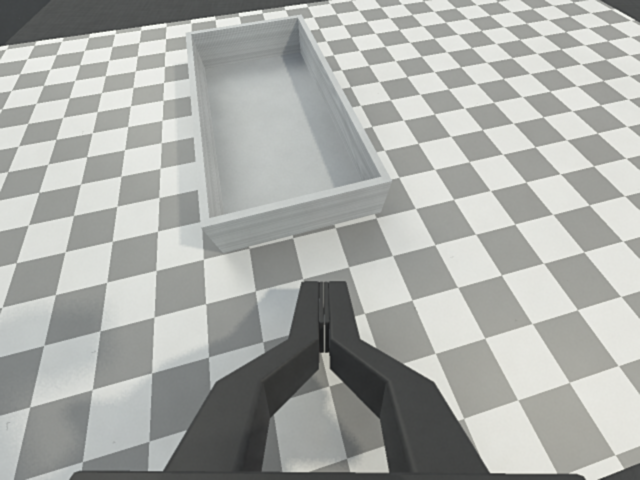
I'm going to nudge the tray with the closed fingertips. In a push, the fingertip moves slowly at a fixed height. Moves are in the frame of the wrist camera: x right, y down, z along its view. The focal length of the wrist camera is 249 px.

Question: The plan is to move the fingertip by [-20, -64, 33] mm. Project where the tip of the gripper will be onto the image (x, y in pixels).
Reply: [286, 170]

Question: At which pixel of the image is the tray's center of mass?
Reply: [271, 117]

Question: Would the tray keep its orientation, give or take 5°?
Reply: Yes.
